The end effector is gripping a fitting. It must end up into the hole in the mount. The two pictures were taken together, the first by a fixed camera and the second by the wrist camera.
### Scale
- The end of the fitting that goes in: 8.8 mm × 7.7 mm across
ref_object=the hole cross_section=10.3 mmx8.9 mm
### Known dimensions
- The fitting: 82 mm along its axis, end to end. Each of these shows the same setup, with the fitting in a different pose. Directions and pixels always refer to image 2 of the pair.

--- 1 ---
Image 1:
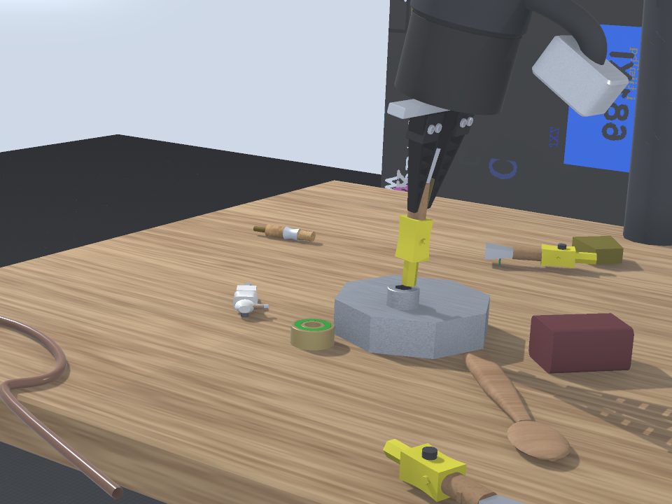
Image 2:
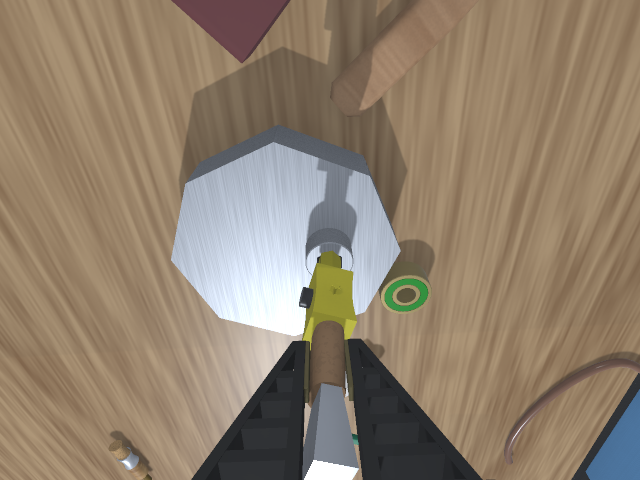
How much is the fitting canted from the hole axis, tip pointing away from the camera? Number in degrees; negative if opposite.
2
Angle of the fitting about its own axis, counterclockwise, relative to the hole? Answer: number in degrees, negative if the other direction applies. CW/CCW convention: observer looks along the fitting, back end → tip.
-17
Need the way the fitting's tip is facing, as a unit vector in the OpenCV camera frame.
[0.03, -0.53, 0.85]

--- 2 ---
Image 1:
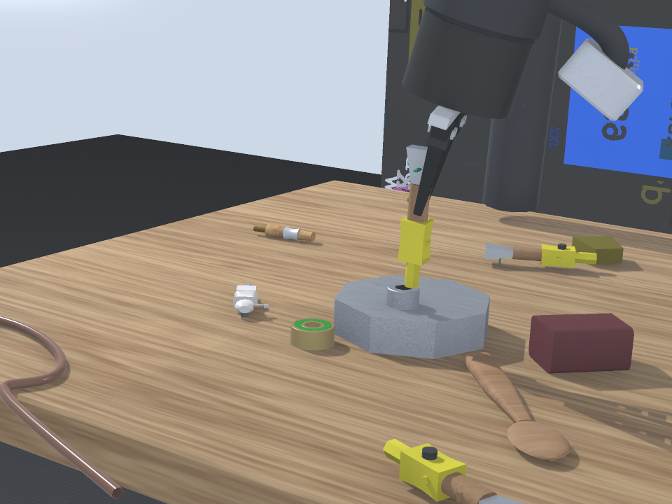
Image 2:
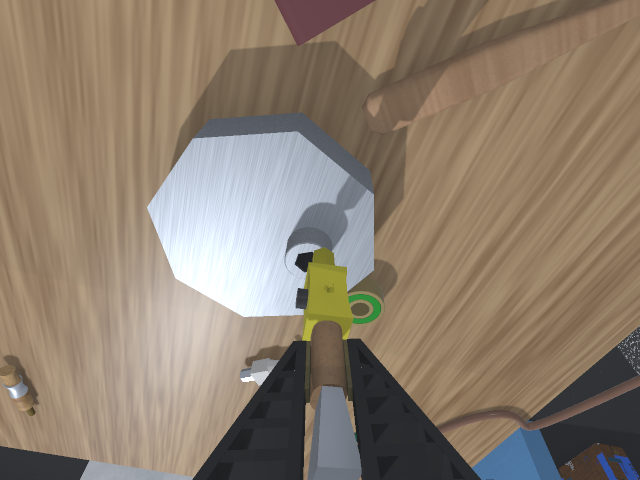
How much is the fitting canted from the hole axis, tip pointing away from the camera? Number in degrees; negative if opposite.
3
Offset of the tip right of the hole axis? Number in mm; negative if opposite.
5.7
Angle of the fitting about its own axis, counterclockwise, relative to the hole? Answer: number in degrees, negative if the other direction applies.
8
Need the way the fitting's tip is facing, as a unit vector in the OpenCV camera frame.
[-0.02, -0.55, 0.83]

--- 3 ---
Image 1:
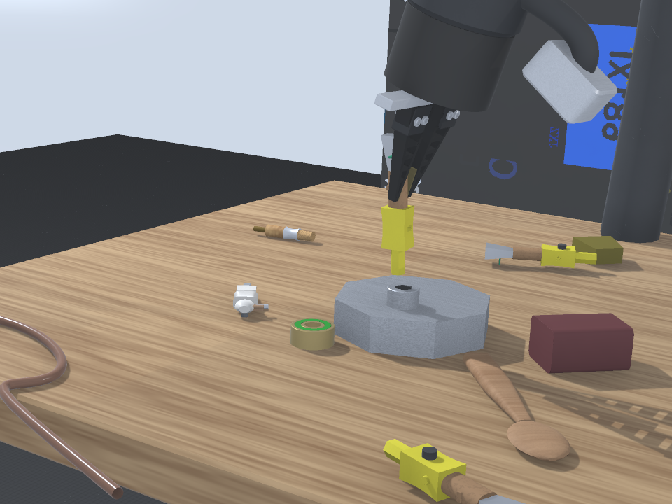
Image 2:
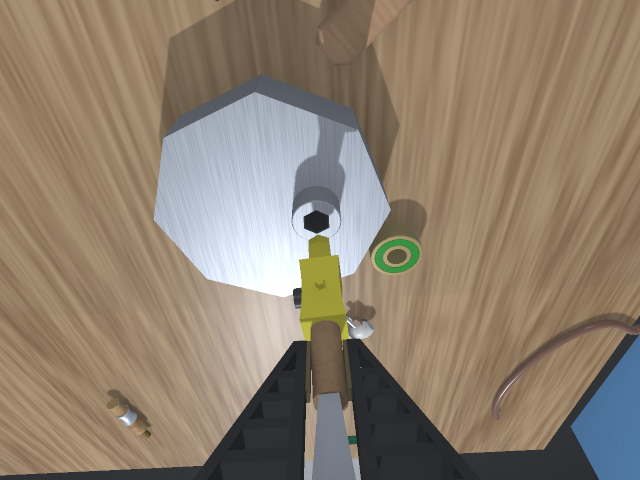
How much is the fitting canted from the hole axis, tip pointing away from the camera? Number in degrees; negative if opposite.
-3
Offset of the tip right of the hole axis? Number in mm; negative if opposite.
0.8
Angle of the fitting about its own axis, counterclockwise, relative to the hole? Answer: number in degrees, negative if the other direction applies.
5
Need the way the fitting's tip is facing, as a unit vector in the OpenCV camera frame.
[-0.05, -0.66, 0.75]

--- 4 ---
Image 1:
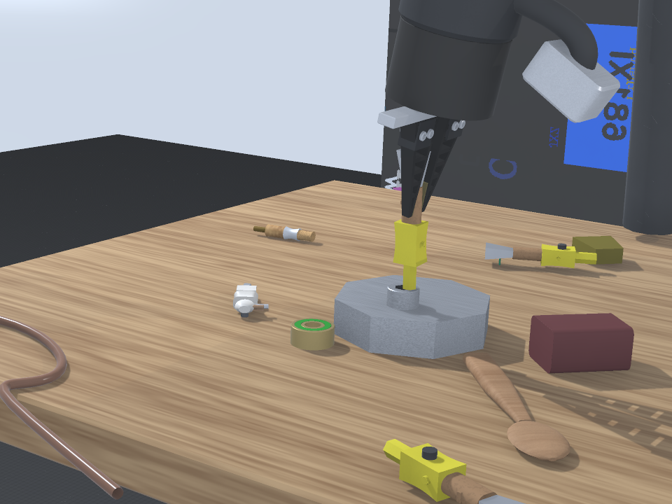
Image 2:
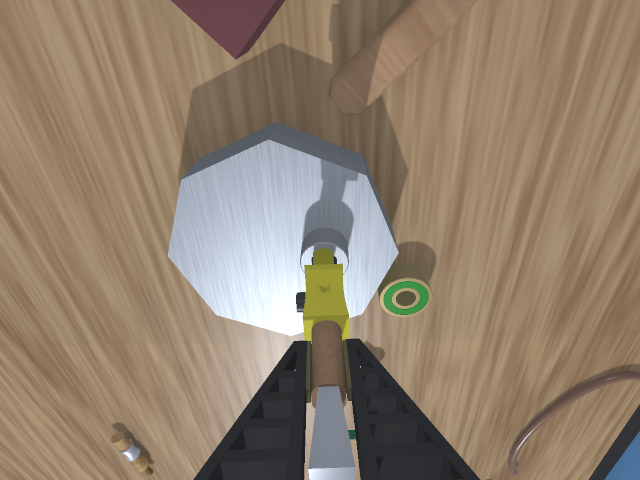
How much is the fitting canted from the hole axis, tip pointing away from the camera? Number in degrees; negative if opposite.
0
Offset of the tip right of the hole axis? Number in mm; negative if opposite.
-0.5
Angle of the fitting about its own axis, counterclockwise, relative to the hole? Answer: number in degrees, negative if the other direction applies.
0
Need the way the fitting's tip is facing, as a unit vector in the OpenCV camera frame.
[-0.02, -0.55, 0.83]
